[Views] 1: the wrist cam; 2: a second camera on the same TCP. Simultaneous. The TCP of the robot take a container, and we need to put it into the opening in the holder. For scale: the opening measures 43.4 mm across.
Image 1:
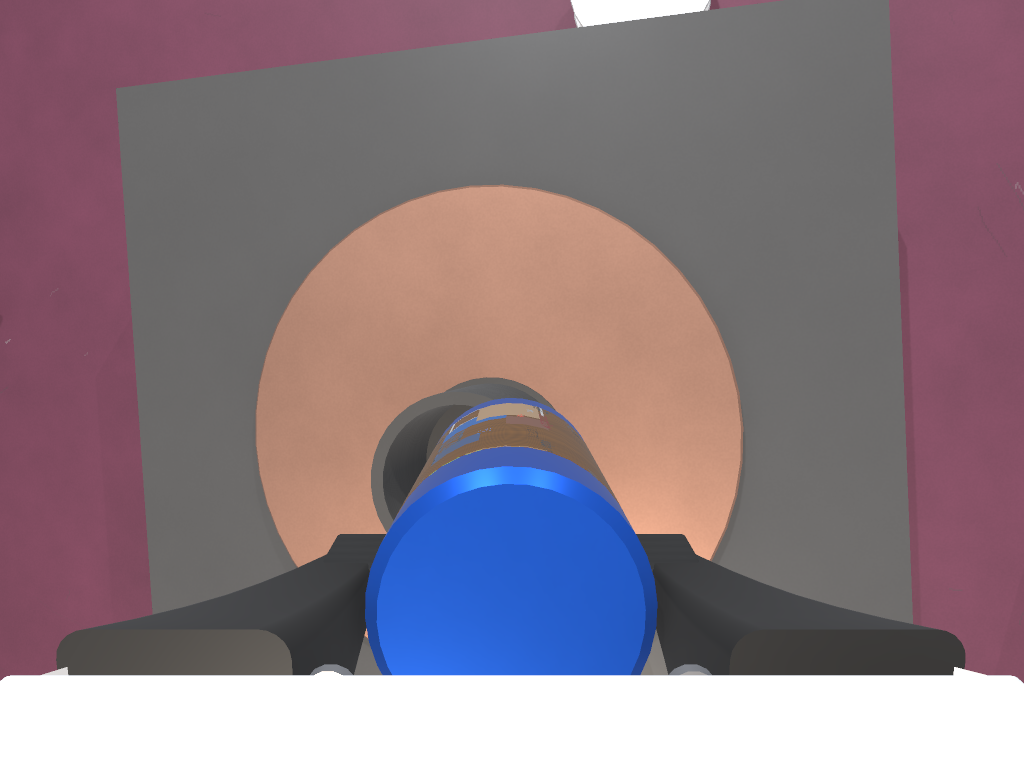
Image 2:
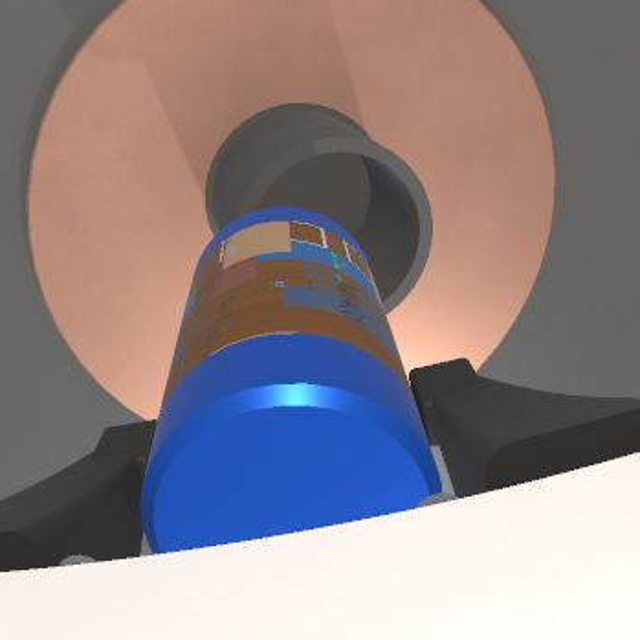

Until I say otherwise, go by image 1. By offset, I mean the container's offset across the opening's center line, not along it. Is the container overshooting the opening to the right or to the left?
right
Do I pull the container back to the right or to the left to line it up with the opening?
left
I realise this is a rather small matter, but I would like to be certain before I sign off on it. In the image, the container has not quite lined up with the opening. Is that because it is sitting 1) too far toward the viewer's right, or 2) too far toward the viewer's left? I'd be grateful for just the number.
1
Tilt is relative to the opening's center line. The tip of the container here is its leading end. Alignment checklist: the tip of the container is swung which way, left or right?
left
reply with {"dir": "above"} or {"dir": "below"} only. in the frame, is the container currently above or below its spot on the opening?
{"dir": "above"}
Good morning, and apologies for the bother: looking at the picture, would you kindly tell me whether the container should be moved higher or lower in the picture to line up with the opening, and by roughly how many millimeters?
Lower, by 4 mm
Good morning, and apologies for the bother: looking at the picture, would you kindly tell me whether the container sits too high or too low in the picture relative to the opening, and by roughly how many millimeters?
Too high, by 4 mm
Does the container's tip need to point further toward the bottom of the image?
Yes
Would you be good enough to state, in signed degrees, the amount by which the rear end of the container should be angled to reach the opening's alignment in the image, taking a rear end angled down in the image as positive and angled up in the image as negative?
-2.4°
